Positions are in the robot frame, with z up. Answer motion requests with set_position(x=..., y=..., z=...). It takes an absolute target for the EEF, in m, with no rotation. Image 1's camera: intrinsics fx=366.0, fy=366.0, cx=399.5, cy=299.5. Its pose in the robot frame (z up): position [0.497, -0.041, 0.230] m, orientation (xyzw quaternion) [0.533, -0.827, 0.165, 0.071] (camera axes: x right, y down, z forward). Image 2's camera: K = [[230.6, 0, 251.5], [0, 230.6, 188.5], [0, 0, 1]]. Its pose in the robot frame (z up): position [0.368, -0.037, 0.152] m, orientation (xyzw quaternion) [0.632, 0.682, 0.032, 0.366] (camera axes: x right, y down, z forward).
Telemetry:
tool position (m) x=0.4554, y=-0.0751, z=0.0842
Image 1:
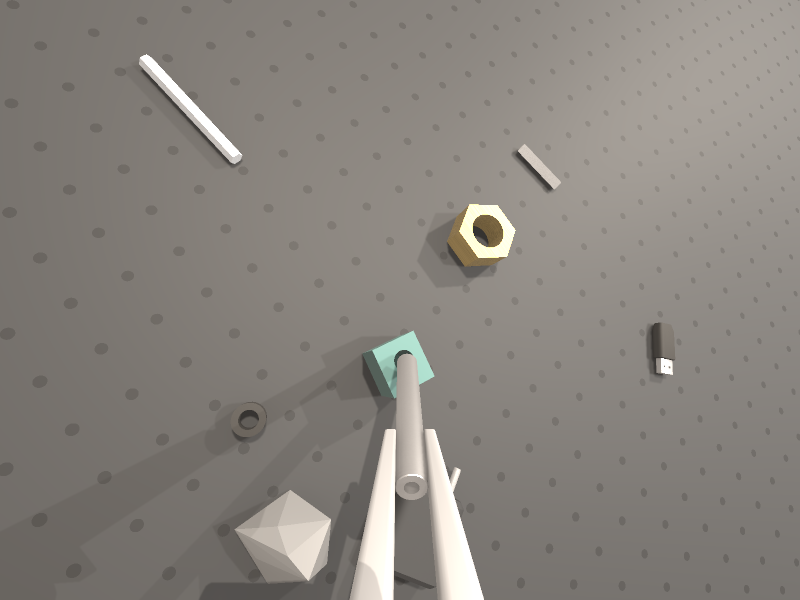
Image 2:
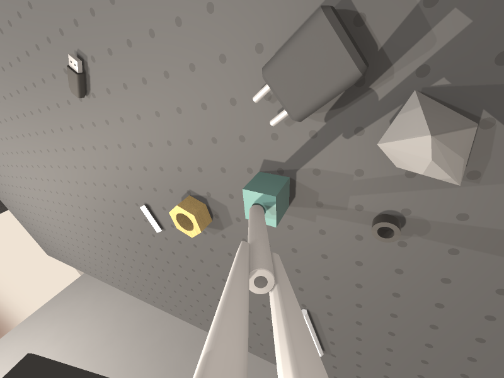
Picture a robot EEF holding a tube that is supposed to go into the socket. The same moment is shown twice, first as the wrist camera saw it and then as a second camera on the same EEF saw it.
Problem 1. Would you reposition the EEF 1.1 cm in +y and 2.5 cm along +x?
set_position(x=0.4804, y=-0.0641, z=0.0842)
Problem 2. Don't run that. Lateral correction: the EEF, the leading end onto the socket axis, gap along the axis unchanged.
set_position(x=0.4567, y=-0.0755, z=0.0842)
